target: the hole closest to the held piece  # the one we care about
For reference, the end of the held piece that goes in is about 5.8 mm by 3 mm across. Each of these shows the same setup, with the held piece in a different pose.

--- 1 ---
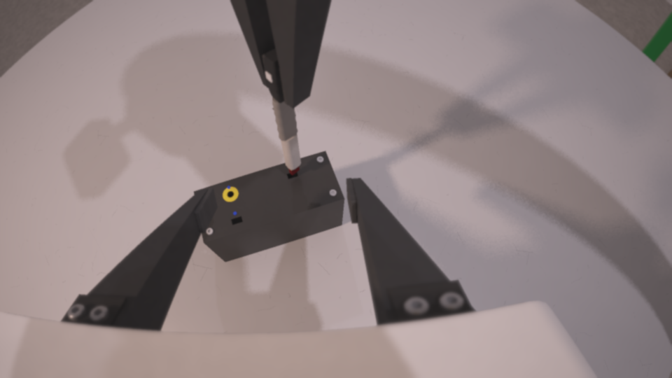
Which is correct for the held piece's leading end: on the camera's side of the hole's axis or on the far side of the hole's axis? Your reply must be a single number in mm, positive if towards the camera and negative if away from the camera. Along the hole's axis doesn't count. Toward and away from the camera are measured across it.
0
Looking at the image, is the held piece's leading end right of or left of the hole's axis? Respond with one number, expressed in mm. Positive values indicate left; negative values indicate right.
-2
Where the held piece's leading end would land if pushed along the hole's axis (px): [295, 174]
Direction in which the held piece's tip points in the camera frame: [-0.02, 0.47, 0.88]

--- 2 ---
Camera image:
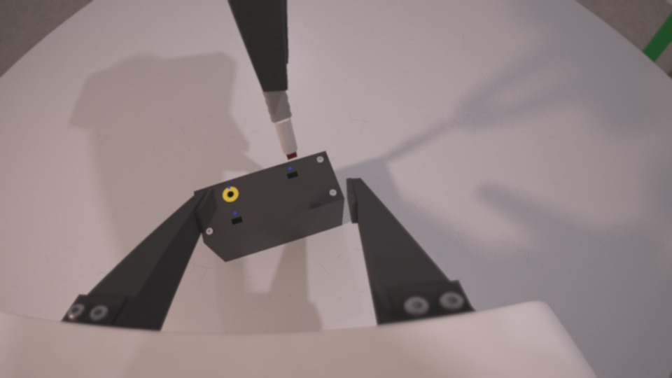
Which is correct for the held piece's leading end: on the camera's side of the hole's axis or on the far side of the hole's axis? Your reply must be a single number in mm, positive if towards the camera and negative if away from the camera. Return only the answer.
-2
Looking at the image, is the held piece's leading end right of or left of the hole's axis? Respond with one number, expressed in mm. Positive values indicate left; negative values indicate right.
-2
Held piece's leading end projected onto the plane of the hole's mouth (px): [294, 171]
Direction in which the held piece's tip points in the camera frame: [0.03, 0.44, 0.90]
